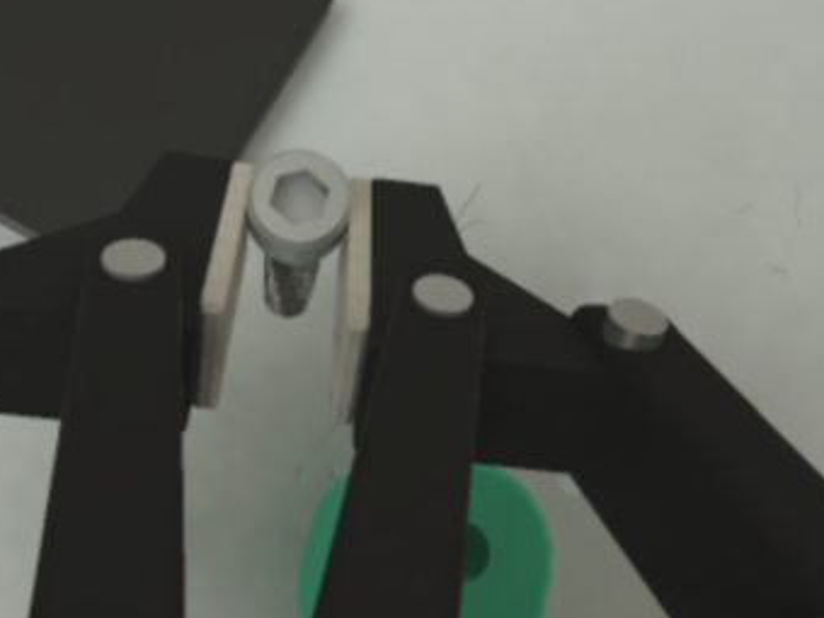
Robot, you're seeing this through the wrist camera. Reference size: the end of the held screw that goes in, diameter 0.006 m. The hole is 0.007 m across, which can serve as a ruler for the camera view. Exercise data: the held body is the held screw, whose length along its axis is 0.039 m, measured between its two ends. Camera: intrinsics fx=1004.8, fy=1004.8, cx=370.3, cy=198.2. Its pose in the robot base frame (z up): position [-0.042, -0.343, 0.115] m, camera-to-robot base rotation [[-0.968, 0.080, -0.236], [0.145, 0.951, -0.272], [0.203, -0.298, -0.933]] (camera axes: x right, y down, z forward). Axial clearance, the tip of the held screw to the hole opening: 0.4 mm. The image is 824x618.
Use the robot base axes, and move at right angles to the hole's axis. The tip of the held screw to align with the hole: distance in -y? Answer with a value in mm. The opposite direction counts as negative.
-33

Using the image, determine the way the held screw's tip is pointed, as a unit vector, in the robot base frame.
[-0.10, 0.02, -1.00]

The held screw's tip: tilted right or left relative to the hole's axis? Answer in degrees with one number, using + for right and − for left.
6

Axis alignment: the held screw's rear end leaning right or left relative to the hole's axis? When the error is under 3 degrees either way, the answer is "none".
Left

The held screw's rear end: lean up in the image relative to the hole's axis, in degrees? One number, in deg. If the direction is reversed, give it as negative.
0

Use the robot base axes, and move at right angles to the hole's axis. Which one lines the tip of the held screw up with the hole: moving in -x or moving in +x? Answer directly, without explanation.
-x

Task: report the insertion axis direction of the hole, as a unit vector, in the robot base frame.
[0.00, 0.00, -1.00]

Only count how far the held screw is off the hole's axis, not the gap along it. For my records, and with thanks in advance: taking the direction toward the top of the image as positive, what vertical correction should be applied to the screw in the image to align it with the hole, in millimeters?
-30 mm

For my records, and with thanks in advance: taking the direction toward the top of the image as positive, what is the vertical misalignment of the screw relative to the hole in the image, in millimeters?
+30 mm

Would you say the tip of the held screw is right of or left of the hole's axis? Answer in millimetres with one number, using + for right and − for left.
-22

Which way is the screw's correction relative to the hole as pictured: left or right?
Right
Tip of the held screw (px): (287, 295)
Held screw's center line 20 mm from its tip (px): (292, 253)
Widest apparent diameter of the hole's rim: 62 px
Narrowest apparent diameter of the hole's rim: 56 px
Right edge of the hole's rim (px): (489, 551)
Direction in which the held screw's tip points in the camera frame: [-0.11, 0.31, 0.94]
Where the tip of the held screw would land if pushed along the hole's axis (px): (287, 296)
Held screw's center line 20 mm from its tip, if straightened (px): (311, 255)
